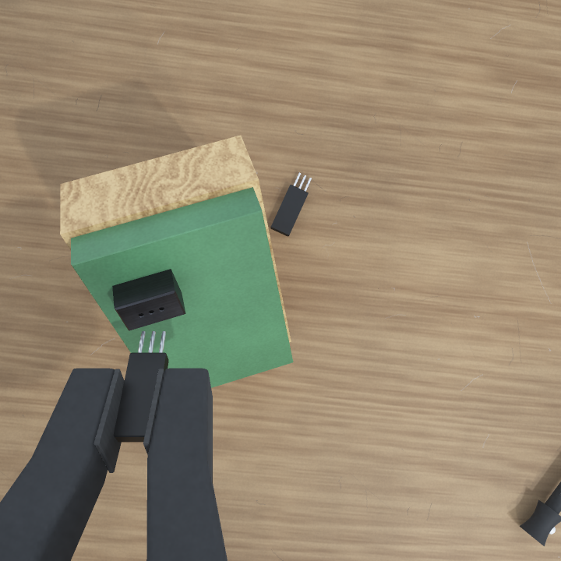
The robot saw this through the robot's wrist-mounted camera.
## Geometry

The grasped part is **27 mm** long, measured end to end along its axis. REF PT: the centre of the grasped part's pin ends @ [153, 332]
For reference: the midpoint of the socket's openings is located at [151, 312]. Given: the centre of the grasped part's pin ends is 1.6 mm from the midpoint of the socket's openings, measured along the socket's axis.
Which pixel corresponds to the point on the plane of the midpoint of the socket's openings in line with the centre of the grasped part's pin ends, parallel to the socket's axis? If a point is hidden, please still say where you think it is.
[153, 327]

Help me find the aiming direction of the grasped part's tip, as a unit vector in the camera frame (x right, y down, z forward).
[0.00, -0.80, 0.59]

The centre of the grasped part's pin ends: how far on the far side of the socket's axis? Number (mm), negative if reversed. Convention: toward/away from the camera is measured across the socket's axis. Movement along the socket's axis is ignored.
5.9

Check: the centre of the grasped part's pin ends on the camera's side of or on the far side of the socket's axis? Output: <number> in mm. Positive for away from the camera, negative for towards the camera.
5.9

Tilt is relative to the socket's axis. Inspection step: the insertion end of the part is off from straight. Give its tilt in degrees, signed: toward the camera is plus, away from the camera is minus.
6°

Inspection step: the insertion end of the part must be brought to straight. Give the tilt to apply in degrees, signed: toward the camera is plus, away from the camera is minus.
-6°

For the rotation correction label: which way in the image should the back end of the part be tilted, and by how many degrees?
Right, 15°

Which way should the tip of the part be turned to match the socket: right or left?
Left

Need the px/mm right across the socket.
4.3

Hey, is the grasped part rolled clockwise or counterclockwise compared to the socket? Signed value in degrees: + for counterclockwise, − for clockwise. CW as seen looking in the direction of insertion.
-7

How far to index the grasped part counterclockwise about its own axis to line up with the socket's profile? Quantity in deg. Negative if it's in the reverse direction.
7

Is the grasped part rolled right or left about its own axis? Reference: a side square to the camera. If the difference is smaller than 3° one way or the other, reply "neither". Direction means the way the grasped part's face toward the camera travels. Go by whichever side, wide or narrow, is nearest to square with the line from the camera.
Left

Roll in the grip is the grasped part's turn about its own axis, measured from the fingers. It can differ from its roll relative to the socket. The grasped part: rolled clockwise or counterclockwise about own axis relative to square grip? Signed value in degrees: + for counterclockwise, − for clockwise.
0

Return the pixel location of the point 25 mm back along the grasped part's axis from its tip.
[136, 430]

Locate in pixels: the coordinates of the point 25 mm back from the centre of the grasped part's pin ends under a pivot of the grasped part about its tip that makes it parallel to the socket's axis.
[166, 422]
